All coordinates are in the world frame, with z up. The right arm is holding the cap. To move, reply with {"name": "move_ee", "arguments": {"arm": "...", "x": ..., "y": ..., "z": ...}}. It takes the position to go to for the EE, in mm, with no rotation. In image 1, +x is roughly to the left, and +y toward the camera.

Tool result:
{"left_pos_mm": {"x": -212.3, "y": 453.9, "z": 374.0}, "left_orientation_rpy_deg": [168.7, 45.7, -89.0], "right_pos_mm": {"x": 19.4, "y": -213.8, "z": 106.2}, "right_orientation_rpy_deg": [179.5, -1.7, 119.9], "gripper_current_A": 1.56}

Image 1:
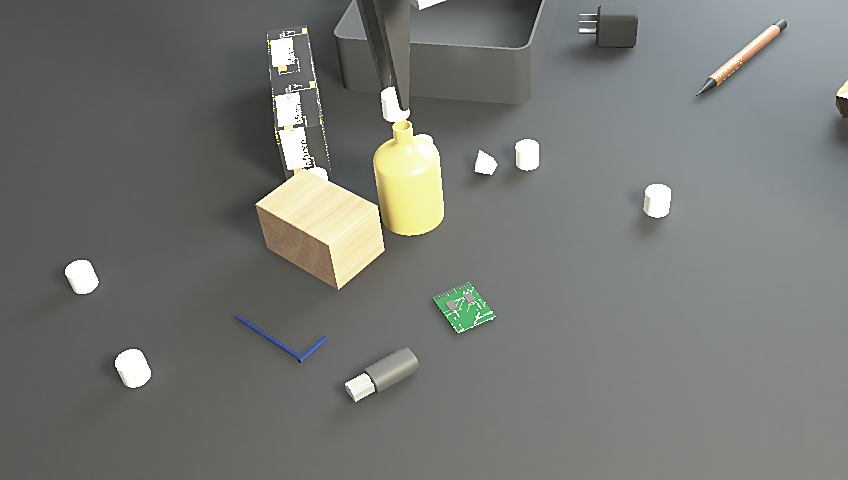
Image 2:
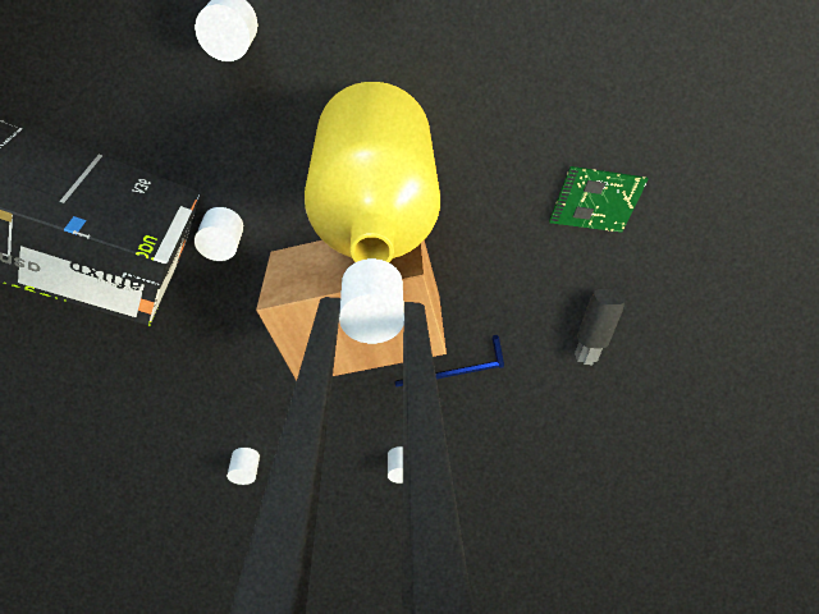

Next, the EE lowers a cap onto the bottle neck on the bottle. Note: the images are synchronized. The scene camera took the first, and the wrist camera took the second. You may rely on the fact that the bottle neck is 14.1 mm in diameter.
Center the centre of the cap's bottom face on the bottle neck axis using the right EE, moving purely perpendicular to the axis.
{"name": "move_ee", "arguments": {"arm": "right", "x": 16.5, "y": -215.9, "z": 106.2}}
